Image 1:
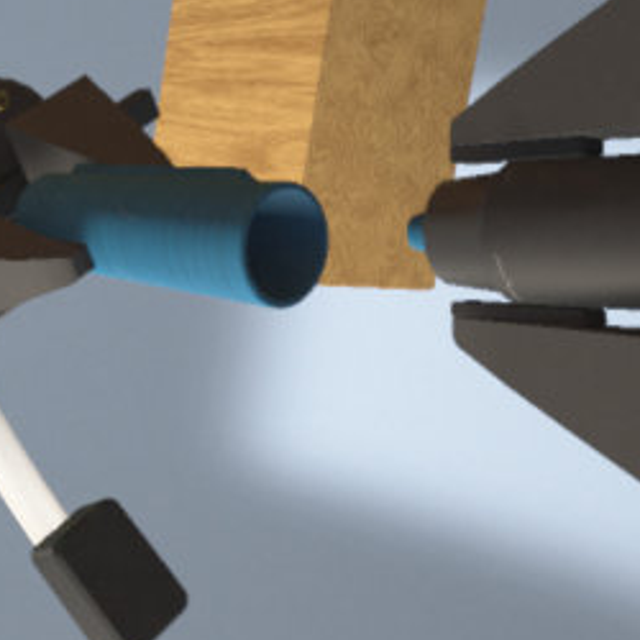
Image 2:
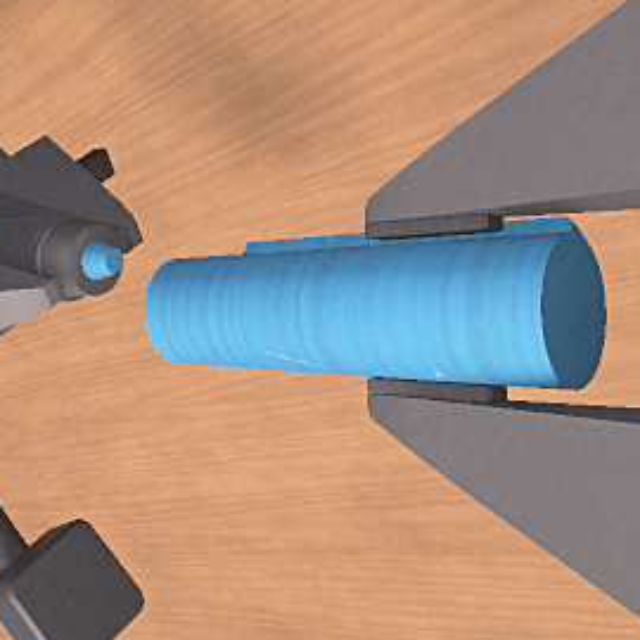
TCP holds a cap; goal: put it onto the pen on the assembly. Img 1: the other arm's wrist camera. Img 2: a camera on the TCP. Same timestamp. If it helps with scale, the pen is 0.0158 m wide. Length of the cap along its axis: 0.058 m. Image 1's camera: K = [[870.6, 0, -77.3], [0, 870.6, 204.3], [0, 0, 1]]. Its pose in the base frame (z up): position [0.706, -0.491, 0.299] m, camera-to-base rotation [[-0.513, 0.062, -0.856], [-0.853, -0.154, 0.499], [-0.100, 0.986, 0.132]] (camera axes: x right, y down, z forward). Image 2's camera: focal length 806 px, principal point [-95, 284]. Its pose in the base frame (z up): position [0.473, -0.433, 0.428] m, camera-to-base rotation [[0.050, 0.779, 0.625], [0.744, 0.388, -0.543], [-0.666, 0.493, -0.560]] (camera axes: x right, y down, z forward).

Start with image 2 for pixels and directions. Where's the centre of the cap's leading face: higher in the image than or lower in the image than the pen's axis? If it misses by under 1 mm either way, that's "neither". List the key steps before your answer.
Leading end at [179, 311], pen at [114, 261]
Gap along the axis ≈ 14.1 mm
Pushed straight on, it lands at [122, 304]
Its miss has a component of 43.0 px down in the image
Scale that way ≈ 5.14 px/mm
Offset = 43.0 / 5.14 = 8.4 mm
Answer: Lower
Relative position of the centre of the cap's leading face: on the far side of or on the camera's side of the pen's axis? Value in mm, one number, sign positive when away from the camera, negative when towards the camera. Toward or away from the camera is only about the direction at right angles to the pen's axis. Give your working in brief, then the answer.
Image 2: leading end at [179, 311], pen at [114, 261]
Image 1: leading end at [287, 245], pen at [416, 232]
Let g be the gap along the axis, d the offset away from image 2's camera, and s the offset downward in image 2
s ≈ 8.4 mm
In image 2 it looks 11.7 mm out along the axis: 0.69 g + 0.72 d - 0.03 s = 11.7
In image 1 it looks 1.9 mm across the axis (down is positive): -0.84 d + 0.54 s = 1.9
Solving: g = 14.0 mm, d = 3.1 mm
Answer: 3.1
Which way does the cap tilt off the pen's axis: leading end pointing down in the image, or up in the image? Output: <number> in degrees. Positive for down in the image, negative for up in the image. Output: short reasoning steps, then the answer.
Leading end at [179, 311]
50 mm back along its center line: [498, 311]
If it were straight, that would be at [488, 344]
The difference has a component of 34.1 px up in the image
At about 7.87 px/mm, that's 34.1 / 7.87 = 4.3 mm
Its tail end leans asin(4.3 / 50) = 5° that way, so its leading end points down in the image
Answer: 5
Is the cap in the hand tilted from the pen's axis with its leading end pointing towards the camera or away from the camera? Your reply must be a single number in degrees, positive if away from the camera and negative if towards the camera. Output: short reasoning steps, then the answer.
Leading end at [179, 311]
50 mm back along its center line: [498, 311]
If it were straight, that would be at [488, 344]
The difference has a component of 8.5 px away from the camera
At about 4.05 px/mm, that's 8.5 / 4.05 = 2.1 mm
Its tail end leans asin(2.1 / 50) = 2° that way, so its leading end points towards the camera
Answer: -2
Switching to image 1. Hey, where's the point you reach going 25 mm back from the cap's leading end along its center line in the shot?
[166, 231]
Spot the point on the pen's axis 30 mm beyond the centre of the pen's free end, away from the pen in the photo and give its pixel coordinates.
[238, 232]
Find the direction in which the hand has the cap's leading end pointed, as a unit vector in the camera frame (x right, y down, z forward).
[0.46, 0.05, -0.89]
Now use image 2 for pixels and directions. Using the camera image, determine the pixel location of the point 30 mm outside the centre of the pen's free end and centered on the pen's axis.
[247, 266]
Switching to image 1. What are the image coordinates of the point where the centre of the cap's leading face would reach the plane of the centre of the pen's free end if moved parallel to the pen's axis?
[379, 246]
